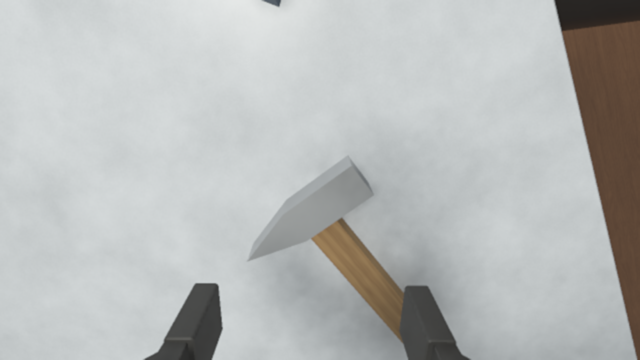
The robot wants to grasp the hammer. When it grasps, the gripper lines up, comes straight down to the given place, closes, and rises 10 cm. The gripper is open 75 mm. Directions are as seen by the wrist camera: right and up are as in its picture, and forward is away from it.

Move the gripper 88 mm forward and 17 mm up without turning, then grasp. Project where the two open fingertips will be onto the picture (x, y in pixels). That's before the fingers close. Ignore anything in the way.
(260, 231) and (369, 233)

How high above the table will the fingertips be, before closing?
34 mm

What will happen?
The fingers miss it, and close on air.

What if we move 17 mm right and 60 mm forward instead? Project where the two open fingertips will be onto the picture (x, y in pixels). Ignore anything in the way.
(280, 268) and (405, 269)

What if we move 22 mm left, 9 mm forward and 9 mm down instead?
(178, 318) and (347, 320)
